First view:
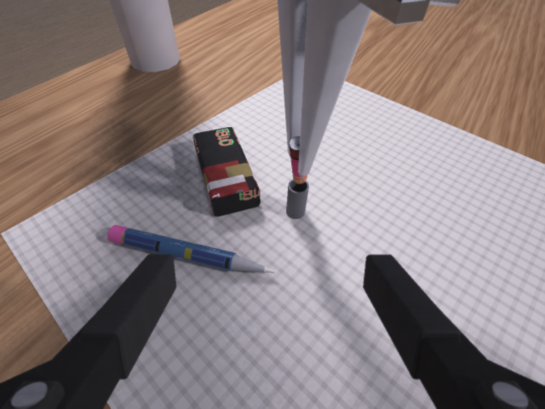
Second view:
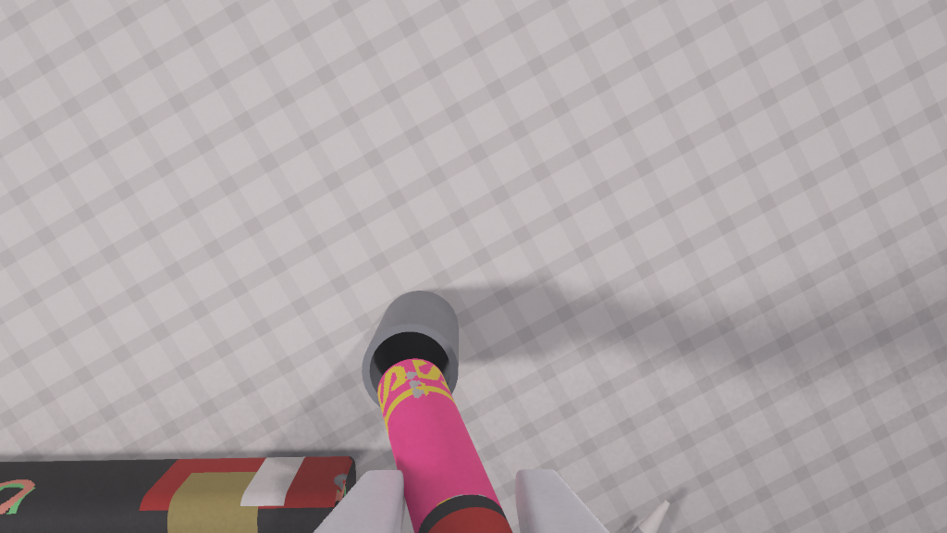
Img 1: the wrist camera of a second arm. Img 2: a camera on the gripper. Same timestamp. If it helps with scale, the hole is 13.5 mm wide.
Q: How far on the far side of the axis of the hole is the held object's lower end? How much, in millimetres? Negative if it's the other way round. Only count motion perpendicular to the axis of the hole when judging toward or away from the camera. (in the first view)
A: -0.7
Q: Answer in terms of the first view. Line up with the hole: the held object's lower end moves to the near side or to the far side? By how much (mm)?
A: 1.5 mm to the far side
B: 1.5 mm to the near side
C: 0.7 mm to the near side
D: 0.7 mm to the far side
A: D
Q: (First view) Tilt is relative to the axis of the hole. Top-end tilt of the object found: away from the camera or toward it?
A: The top end is tilted 18° toward the camera.
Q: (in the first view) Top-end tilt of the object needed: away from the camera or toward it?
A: The top end needs tilting 18° away from the camera.
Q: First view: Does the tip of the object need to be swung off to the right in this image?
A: No.
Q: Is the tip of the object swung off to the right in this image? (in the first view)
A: Yes.
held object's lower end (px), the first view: [300, 177]
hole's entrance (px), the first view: [298, 185]
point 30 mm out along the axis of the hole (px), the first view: [302, 155]
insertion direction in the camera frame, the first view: [-0.01, 0.63, 0.77]
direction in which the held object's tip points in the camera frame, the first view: [0.13, 0.37, 0.92]
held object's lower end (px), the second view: [411, 387]
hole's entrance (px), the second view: [410, 371]
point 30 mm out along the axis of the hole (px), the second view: [394, 438]
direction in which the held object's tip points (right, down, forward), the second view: [-0.25, -0.35, 0.90]
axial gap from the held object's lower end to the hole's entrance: 9.1 mm
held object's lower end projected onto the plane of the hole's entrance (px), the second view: [414, 371]
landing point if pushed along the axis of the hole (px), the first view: [299, 186]
